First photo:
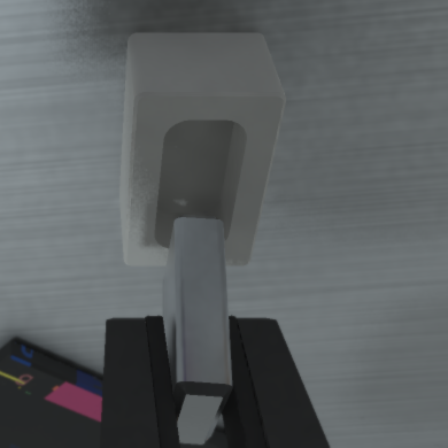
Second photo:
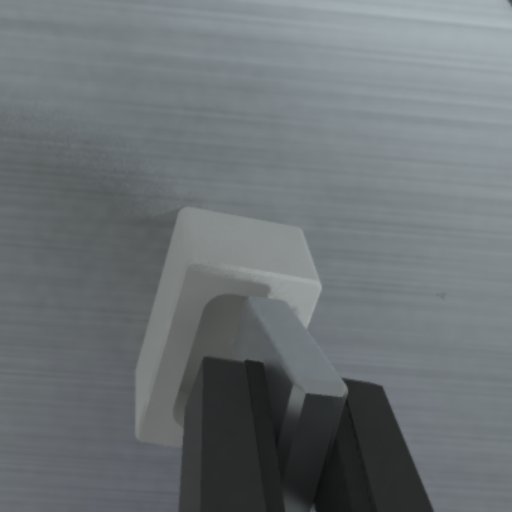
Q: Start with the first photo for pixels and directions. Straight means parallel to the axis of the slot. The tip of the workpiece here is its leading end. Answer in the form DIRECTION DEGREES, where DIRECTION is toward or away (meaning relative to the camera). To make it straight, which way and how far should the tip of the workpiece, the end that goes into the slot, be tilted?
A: away 12
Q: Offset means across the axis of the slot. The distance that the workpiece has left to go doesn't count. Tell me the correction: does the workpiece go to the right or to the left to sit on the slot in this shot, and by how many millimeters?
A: To the right, 2.1 millimeters
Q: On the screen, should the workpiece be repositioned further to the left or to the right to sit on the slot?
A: It should be repositioned further to the right.
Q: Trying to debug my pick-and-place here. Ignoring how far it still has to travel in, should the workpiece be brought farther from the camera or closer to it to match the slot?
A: Closer
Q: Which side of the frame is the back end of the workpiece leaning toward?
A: Left
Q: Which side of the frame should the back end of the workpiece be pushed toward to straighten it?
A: Right
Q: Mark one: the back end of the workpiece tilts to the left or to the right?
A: left
